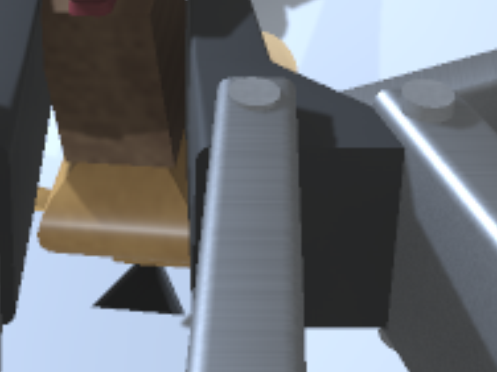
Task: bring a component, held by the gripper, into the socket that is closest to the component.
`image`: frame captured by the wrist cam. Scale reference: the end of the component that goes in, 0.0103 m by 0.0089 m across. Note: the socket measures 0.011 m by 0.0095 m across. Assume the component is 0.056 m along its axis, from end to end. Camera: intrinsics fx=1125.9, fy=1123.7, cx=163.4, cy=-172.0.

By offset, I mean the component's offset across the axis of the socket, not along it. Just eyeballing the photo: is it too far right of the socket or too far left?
It's too far right.
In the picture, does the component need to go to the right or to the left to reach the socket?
It needs to go to the left.
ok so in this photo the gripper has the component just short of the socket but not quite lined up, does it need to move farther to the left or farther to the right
farther to the left
